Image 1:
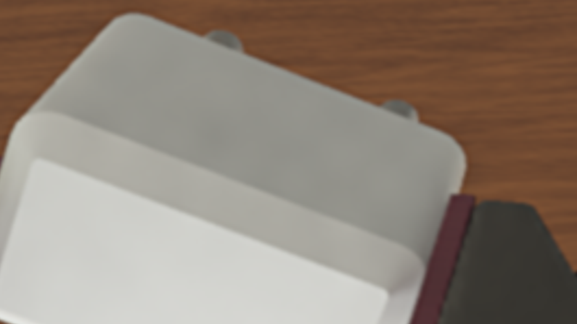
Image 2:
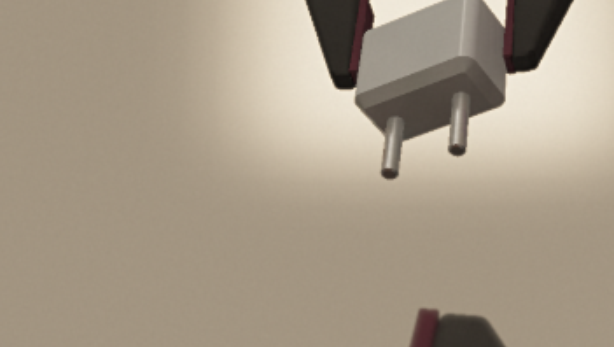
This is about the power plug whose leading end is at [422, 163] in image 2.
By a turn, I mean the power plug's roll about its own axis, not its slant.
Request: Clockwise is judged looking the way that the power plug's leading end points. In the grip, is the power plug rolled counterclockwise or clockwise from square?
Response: Clockwise

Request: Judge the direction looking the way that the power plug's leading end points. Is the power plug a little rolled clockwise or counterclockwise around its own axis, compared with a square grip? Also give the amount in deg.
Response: 19° clockwise
